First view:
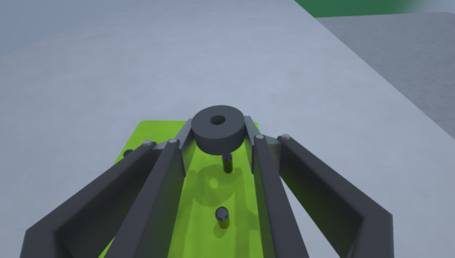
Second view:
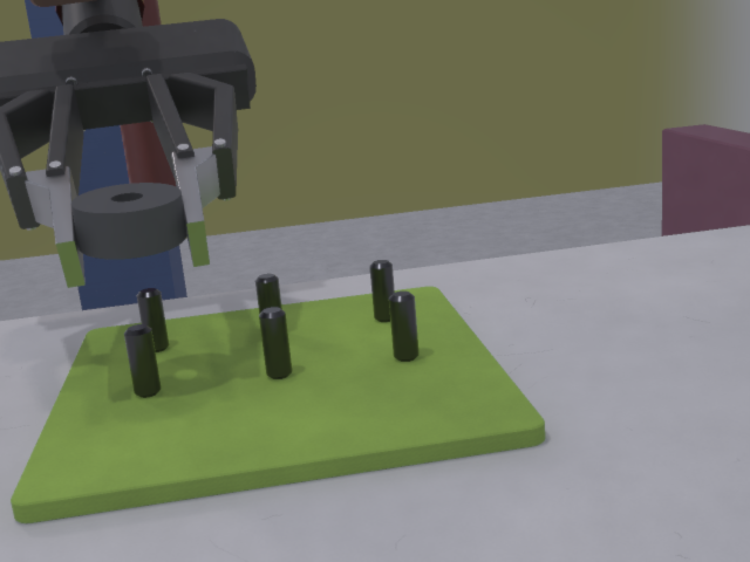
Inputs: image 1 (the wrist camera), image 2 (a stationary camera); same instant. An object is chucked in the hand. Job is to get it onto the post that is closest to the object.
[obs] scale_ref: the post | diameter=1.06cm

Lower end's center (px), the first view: [220, 136]
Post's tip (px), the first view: [226, 155]
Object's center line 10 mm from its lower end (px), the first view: [218, 127]
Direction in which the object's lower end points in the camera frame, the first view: [0.08, 0.75, 0.66]
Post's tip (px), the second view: [137, 327]
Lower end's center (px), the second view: [133, 241]
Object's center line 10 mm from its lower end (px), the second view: [129, 216]
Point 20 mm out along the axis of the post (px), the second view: [128, 278]
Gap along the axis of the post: 33.2 mm
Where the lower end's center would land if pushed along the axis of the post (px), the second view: [146, 323]
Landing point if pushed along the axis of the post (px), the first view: [223, 158]
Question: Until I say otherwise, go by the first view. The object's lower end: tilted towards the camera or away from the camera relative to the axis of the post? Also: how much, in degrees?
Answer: 6 degrees towards
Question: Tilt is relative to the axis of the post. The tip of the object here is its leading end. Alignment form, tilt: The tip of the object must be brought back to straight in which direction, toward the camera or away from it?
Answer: The tip must be brought back 6° away from the camera.
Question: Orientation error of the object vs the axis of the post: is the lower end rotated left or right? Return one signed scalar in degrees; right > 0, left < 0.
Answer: +1
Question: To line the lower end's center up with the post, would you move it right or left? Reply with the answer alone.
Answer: Right
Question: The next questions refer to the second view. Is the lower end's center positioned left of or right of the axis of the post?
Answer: Right
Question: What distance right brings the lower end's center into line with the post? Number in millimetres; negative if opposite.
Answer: -3.9
